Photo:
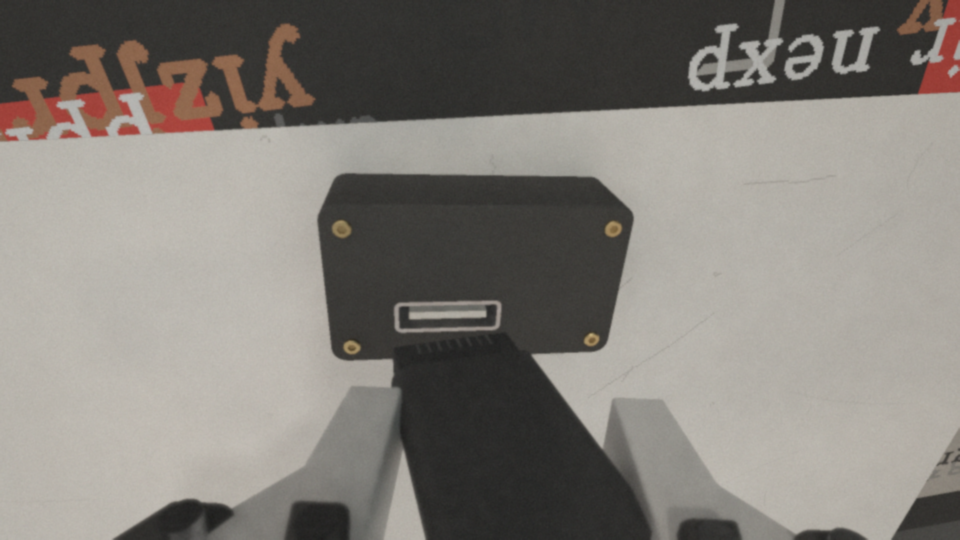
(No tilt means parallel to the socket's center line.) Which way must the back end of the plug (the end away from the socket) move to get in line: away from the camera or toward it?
Away from the camera
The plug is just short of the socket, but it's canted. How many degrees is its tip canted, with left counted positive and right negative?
+11°
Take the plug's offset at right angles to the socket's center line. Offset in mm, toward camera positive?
6 mm
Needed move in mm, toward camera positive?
-6 mm
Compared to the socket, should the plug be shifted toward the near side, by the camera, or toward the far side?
Toward the far side, 6 mm.
